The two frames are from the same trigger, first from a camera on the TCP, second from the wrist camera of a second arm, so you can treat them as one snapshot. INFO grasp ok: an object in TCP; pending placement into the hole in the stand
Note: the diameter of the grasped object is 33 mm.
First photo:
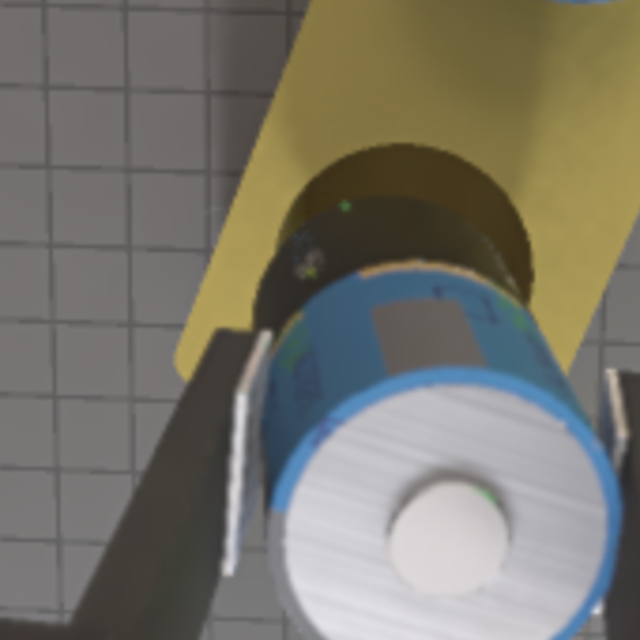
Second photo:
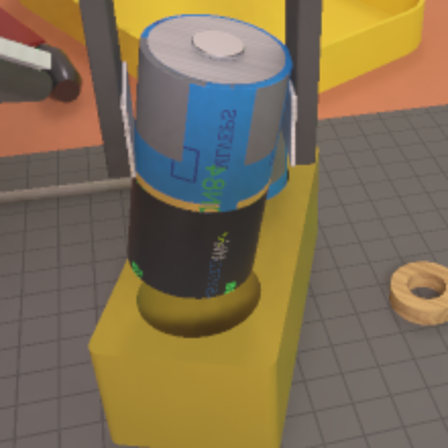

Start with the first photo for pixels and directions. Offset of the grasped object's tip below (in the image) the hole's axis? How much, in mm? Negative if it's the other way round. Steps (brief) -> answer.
Tip at (385, 324), hole at (403, 272)
Gap along the axis ≈ 16.3 mm
Pushed straight in, it lands at (394, 291)
Its miss has a component of 19.3 px toward the bottom of the picture
Scale that way ≈ 7.37 px/mm
Offset = 19.3 / 7.37 = 2.6 mm
So: +2.6

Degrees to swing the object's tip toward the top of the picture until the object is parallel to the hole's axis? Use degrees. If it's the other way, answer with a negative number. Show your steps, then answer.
Tip at (385, 324)
50 mm back along its center line: (433, 488)
If it were straight, that would be at (345, 458)
The difference has a component of 31.7 px toward the bottom of the picture
At about 9.75 px/mm, that's 31.7 / 9.75 = 3.3 mm
Its tail end leans asin(3.3 / 50) = 4° that way, so its tip points toward the top of the picture
So: -4

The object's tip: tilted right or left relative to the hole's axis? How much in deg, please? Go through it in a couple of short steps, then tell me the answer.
Tip at (385, 324)
50 mm back along its center line: (433, 488)
If it were straight, that would be at (345, 458)
The difference has a component of 86.6 px right
At about 10.29 px/mm, that's 86.6 / 10.29 = 8.4 mm
Its tail end leans asin(8.4 / 50) = 10° that way, so its tip points left
So: Left, 10°

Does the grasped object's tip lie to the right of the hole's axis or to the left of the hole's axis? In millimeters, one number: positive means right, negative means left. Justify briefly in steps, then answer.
Tip at (385, 324), hole at (403, 272)
Gap along the axis ≈ 16.3 mm
Pushed straight in, it lands at (394, 291)
Its miss has a component of 8.4 px left
Scale that way ≈ 7.57 px/mm
Offset = 8.4 / 7.57 = 1.1 mm
So: -1.1
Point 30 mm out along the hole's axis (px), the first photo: (385, 332)
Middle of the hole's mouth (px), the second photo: (199, 292)
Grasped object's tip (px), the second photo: (191, 255)
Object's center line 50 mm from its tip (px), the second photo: (212, 91)
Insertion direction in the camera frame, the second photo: [-0.03, 0.78, 0.62]
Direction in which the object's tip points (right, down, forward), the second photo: [-0.21, 0.76, 0.61]
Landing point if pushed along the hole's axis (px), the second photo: (197, 299)

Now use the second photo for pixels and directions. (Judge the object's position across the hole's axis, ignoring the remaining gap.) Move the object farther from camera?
Yes

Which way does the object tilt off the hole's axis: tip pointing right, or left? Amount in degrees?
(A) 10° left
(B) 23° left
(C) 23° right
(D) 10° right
A

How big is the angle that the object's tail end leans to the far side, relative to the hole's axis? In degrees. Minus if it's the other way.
-3

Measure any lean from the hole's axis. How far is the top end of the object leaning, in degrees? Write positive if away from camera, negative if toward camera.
-3°
